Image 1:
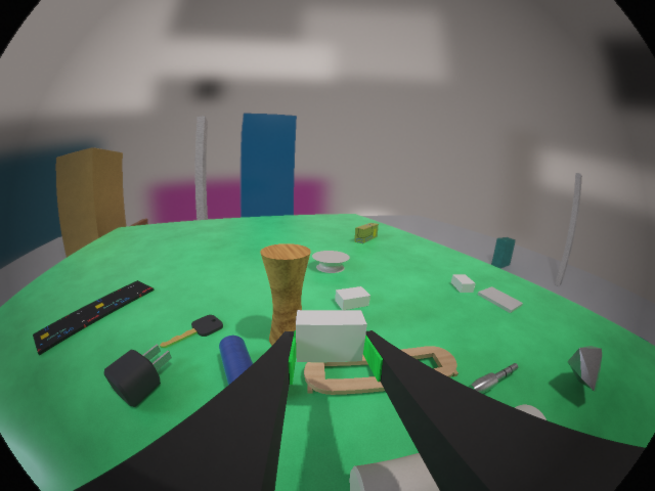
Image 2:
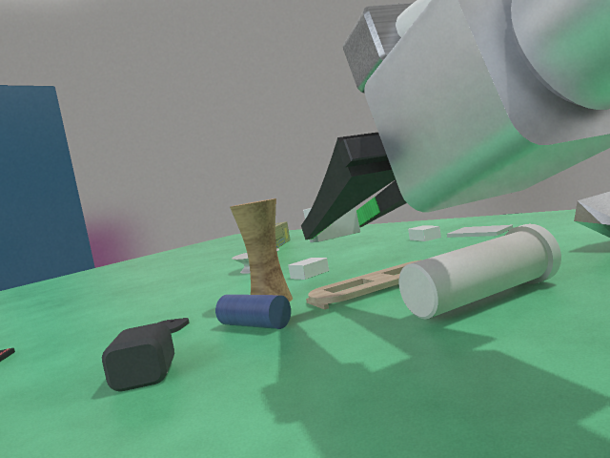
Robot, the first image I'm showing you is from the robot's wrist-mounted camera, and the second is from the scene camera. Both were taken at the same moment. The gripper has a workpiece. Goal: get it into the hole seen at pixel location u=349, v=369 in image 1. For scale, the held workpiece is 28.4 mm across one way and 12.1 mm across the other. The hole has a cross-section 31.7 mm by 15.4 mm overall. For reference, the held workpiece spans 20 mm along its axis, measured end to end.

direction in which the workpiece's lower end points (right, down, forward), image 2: [0.20, 0.98, 0.02]
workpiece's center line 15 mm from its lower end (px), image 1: [330, 327]
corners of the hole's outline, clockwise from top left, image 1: [323, 362], [371, 360], [376, 376], [325, 379]
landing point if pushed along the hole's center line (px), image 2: [345, 296]
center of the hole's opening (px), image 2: [348, 285]
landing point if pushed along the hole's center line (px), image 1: [325, 400]

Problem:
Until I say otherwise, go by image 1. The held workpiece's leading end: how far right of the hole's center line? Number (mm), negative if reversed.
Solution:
-11.9

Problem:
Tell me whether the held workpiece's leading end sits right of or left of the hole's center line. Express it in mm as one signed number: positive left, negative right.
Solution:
11.9

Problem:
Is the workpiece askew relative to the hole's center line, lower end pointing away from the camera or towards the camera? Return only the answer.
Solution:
towards

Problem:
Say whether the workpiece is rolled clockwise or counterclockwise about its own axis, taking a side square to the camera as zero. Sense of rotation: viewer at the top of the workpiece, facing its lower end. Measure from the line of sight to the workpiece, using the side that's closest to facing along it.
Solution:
counterclockwise
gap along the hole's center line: 36.5 mm
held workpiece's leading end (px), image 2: [335, 237]
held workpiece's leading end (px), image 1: [328, 354]

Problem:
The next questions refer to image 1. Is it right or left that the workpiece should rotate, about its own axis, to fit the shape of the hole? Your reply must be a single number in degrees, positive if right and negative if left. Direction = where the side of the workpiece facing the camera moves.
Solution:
0
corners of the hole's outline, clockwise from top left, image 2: [322, 289], [362, 278], [374, 280], [333, 293]

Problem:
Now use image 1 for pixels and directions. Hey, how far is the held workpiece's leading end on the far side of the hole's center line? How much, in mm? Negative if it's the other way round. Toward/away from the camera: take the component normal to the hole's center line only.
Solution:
-26.3

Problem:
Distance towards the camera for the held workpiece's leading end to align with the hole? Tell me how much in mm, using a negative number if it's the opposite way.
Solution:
-26.3
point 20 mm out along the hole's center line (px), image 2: [343, 256]
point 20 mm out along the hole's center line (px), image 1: [352, 346]
